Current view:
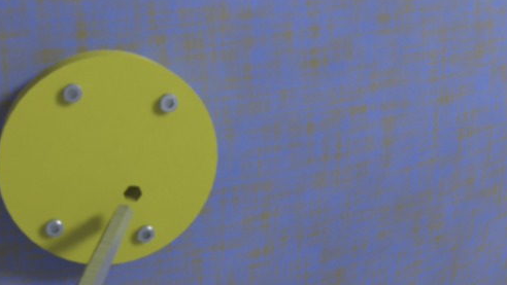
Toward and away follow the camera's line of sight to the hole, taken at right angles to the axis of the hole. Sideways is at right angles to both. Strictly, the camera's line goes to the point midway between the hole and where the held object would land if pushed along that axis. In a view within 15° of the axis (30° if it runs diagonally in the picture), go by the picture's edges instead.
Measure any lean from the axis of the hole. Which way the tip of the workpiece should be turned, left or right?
It should be turned to the left.
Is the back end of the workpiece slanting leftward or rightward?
It slants leftward.
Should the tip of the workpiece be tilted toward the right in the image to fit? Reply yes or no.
no
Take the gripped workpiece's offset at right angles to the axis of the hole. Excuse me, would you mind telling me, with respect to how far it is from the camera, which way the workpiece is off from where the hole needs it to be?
Too far from the camera
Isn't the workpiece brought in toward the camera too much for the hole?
No
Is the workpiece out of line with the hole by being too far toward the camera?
No
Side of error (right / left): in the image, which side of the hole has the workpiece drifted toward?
Left
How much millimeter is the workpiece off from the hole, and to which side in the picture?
5 mm to the left
